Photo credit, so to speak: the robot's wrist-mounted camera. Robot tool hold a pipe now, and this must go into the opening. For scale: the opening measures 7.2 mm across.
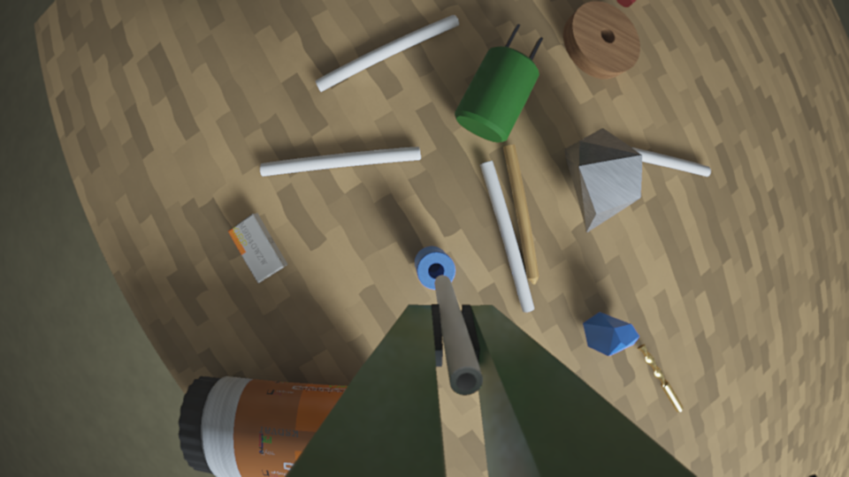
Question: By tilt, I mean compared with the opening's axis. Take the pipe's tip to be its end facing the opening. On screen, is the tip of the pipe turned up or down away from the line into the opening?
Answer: up
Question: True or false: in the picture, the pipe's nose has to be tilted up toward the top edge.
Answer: False
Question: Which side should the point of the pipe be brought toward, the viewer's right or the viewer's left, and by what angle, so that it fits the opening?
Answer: The viewer's left, 3.2°
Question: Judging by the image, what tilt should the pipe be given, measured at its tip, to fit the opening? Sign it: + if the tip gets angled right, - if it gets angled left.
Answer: -3.2°
